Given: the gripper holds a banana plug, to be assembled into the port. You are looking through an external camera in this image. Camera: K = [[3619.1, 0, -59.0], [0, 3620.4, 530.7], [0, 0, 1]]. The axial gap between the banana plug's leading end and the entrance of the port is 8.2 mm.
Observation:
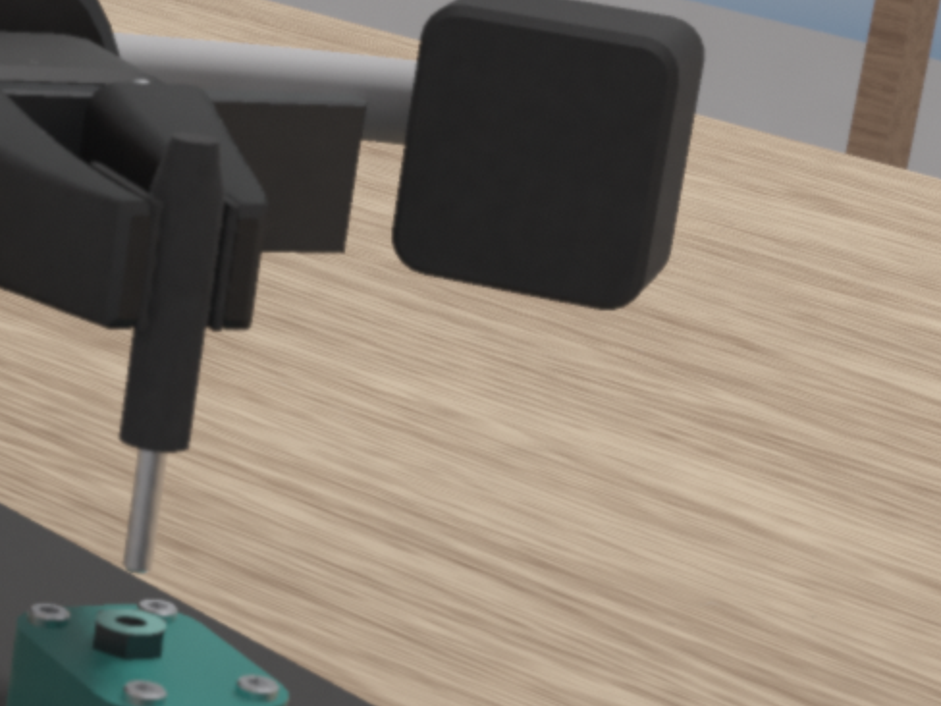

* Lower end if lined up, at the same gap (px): (138, 564)
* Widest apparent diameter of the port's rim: 33 px
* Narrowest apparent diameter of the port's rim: 11 px
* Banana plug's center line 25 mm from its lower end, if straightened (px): (160, 392)
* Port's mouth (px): (131, 621)
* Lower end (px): (136, 570)
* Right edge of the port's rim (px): (147, 623)
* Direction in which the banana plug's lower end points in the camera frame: [-0.11, 0.95, 0.30]
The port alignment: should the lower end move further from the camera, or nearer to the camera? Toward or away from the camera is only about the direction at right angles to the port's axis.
Further
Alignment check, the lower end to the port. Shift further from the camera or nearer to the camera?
Further
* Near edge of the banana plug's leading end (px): (136, 573)
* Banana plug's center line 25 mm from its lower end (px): (160, 391)
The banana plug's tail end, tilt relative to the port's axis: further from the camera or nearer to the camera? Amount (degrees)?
0°
